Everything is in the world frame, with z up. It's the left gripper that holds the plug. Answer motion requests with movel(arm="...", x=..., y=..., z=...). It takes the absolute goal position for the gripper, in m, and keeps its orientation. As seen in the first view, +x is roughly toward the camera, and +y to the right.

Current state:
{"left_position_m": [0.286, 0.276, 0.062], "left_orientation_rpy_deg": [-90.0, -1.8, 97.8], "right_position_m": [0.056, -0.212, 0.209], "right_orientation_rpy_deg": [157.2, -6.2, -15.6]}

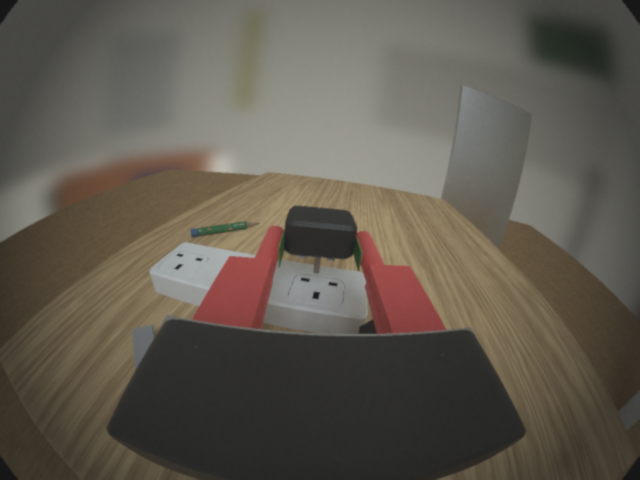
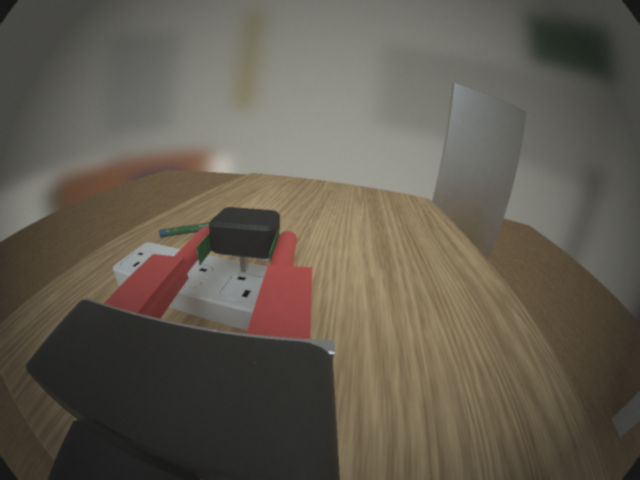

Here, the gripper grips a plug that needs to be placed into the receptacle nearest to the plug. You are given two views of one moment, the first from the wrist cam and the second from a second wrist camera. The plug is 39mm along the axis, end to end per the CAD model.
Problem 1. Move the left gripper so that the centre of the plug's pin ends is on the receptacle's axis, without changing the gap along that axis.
movel(arm="left", x=0.292, y=0.279, z=0.062)
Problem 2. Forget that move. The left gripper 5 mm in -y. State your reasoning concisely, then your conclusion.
Now at [0.286, 0.276, 0.062]
Move by [0.000, -0.005, 0.000]
x: 0.286 + 0.000 = 0.286
y: 0.276 - 0.005 = 0.271
z: 0.062 + 0.000 = 0.062
So: movel(arm="left", x=0.286, y=0.271, z=0.062)
